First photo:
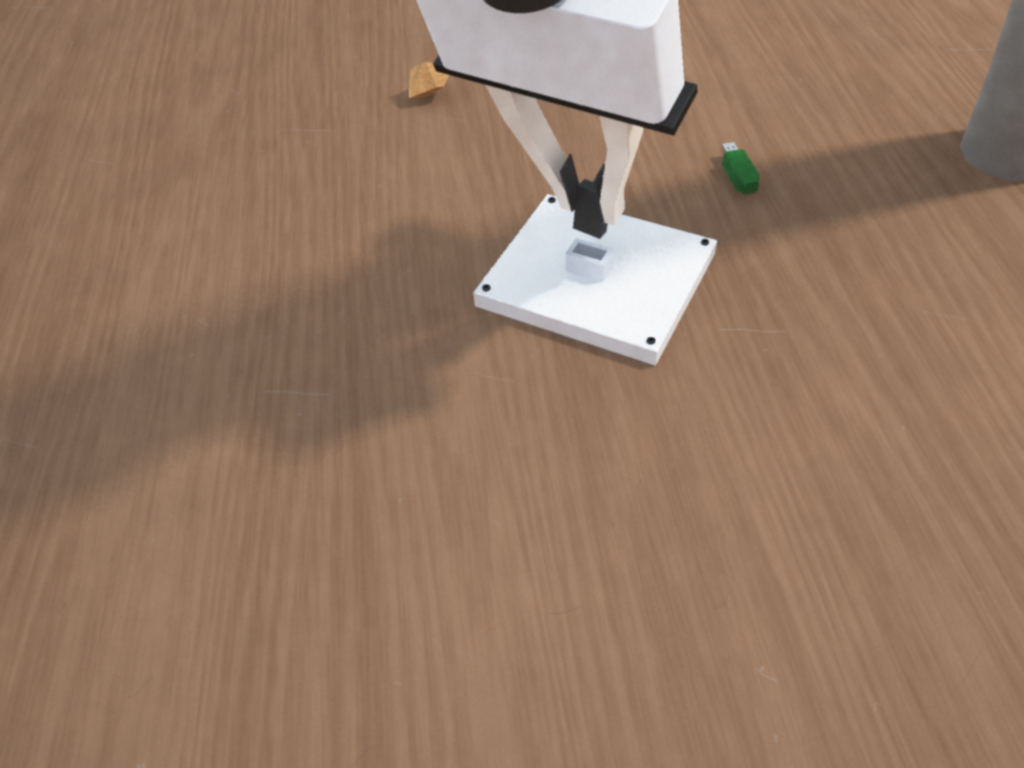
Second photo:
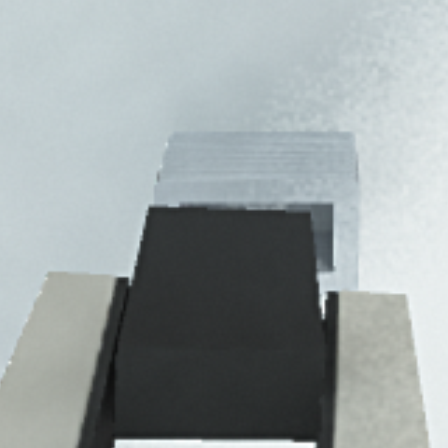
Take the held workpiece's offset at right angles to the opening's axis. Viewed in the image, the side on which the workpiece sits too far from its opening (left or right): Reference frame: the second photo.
Left
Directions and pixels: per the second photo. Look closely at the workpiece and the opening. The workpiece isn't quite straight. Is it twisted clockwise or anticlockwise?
clockwise
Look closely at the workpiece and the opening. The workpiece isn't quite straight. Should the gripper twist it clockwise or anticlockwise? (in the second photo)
anticlockwise
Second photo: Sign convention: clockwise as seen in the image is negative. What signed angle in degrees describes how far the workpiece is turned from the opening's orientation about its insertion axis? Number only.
-4
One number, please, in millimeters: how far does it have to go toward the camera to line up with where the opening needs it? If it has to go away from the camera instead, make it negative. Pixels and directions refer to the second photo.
-4.8 mm
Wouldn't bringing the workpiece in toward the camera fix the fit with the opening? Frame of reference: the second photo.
No
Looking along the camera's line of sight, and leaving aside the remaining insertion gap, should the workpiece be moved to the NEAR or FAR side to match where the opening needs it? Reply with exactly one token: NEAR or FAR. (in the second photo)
FAR
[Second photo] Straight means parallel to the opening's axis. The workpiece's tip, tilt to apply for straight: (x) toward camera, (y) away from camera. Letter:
x
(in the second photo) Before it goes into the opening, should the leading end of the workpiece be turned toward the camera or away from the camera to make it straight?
toward
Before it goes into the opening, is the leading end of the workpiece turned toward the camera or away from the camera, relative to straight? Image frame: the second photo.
away
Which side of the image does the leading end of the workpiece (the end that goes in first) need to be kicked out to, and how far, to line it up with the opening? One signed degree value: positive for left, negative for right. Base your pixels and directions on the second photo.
-3°
